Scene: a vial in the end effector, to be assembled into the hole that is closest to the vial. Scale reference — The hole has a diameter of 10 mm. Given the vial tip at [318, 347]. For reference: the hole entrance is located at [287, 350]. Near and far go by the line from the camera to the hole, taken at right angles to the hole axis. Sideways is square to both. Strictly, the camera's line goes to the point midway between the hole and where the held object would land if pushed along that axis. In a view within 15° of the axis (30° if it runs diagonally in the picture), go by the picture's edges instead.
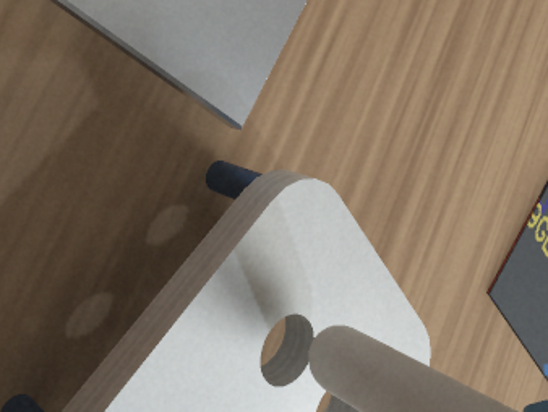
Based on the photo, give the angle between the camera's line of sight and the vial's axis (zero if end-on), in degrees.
50
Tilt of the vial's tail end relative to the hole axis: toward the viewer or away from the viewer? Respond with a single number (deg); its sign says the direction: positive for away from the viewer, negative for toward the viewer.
0
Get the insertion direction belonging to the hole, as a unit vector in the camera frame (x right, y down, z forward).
[-0.62, -0.06, 0.78]
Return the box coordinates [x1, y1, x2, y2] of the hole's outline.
[260, 314, 314, 386]
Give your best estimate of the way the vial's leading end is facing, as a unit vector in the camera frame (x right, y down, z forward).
[-0.62, -0.06, 0.78]
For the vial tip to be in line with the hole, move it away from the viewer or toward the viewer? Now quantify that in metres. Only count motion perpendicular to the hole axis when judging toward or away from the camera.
0.0017 m toward
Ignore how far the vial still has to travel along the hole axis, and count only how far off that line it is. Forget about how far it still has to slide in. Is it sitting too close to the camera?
No
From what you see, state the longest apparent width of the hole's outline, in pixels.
76
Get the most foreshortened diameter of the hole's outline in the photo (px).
49
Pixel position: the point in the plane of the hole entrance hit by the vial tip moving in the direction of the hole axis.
[302, 338]
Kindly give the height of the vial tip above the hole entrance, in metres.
0.0032
